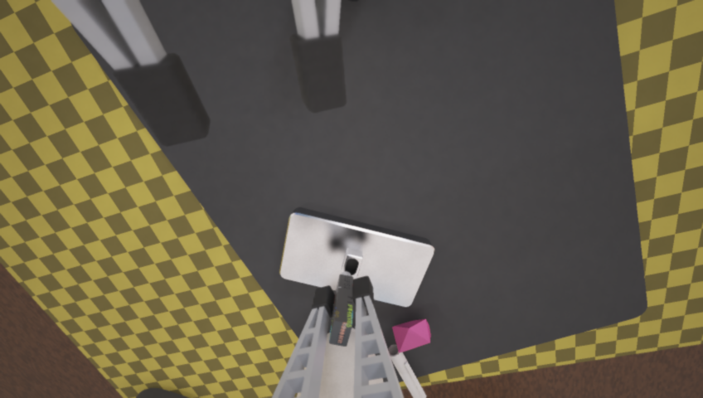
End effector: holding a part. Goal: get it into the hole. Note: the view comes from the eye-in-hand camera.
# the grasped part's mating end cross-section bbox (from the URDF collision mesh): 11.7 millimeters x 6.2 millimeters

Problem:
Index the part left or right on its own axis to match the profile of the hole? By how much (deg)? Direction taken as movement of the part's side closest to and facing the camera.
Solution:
right, 3°
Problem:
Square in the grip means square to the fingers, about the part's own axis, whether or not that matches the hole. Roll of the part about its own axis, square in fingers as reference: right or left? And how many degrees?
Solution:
right, 31°
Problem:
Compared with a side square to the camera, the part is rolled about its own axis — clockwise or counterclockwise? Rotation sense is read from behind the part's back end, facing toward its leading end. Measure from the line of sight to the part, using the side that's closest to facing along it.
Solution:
clockwise
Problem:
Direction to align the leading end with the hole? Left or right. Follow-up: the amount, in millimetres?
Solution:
right, 4 mm
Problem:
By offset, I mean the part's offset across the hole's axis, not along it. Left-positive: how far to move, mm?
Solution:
-4 mm
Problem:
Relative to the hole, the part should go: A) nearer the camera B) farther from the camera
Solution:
A
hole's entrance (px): [351, 267]
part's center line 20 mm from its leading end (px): [342, 303]
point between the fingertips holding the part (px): [344, 288]
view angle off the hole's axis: 36°
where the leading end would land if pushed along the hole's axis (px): [345, 270]
